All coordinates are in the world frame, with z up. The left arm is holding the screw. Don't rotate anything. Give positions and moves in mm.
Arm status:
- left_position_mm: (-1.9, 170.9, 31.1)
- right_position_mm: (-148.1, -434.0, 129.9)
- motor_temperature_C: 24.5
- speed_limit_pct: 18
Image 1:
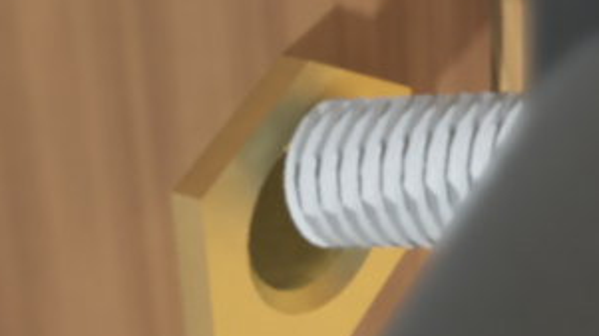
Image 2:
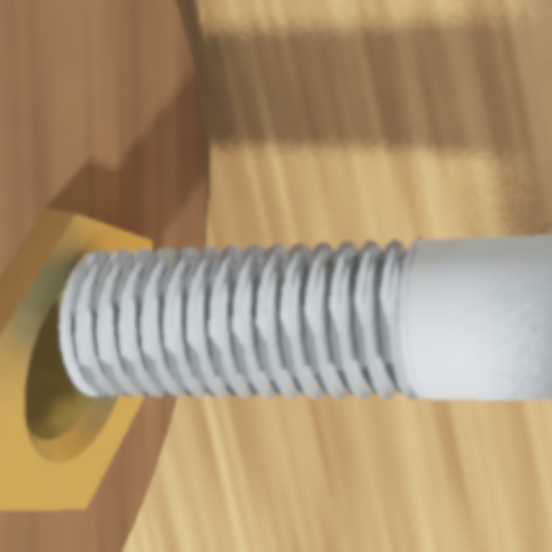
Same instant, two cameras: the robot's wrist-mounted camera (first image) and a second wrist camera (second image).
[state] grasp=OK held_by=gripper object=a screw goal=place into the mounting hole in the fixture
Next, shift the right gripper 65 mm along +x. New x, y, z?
(-83.1, -434.0, 129.9)

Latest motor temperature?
24.5 C
